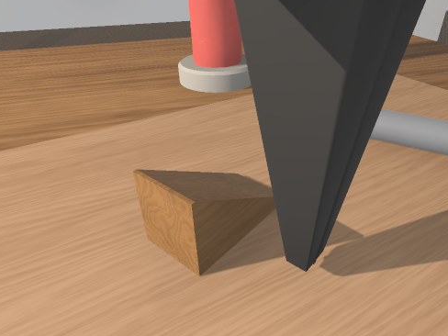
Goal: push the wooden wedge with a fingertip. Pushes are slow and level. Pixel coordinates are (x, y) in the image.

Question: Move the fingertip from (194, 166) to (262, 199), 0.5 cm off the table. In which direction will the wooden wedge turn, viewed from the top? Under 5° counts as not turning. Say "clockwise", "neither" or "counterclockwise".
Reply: clockwise
